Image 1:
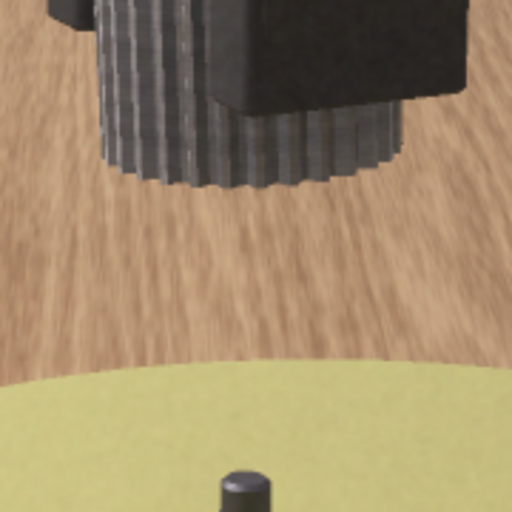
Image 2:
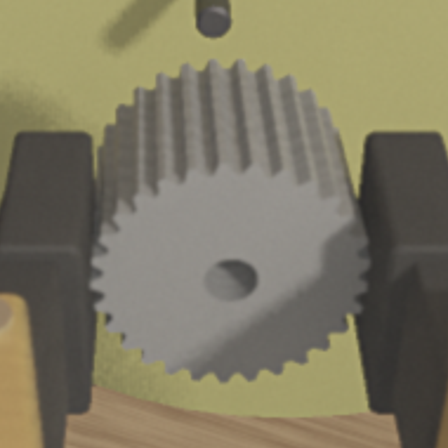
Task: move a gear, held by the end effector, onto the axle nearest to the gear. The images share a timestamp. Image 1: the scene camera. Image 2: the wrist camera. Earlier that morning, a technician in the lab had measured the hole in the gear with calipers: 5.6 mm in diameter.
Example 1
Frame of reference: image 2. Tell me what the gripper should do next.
It's lined up and straight, so slide it straight on.
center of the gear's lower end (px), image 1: x=251, y=148
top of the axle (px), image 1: x=245, y=477
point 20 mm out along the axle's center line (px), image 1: x=248, y=285
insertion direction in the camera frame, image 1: [0.01, 0.96, 0.27]
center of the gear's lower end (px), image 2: x=219, y=167
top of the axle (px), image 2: x=213, y=24
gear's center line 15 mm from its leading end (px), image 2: x=227, y=245
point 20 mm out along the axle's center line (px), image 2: x=217, y=102
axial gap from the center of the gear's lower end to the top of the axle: 34 mm
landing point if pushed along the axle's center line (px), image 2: x=212, y=25
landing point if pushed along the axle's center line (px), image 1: x=247, y=478

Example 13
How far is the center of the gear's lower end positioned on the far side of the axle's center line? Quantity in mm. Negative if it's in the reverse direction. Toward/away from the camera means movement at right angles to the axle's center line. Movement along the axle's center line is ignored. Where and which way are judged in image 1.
0
